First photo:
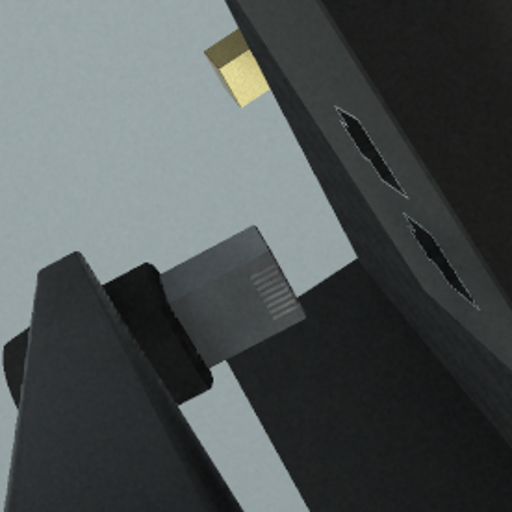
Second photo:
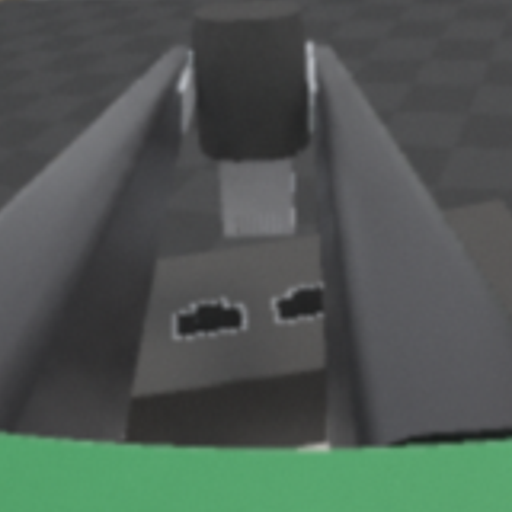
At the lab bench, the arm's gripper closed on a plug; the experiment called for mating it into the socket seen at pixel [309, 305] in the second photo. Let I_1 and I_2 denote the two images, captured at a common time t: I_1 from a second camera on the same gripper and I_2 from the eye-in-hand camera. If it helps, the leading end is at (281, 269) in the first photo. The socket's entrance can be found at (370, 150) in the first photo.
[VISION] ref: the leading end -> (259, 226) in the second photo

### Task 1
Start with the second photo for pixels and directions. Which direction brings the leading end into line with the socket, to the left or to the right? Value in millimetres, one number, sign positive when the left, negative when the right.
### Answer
-7
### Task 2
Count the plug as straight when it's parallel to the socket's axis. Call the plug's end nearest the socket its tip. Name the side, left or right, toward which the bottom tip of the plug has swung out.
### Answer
left
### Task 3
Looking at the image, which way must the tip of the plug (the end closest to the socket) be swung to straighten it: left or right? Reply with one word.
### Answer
right
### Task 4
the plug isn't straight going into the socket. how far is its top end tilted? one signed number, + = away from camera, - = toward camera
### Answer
+3°
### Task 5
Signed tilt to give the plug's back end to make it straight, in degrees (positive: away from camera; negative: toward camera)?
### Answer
-3°
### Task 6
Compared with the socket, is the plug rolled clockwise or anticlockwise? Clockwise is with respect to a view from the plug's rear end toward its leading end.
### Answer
clockwise
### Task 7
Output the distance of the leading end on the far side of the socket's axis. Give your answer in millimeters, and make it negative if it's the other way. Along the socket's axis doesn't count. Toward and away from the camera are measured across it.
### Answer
-1
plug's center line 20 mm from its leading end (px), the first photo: (149, 339)
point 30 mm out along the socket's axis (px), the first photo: (181, 275)
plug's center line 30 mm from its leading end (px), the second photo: (249, 58)
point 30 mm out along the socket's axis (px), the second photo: (290, 160)
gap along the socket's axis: 19 mm
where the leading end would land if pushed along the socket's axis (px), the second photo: (273, 313)
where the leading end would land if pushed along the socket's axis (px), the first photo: (398, 192)
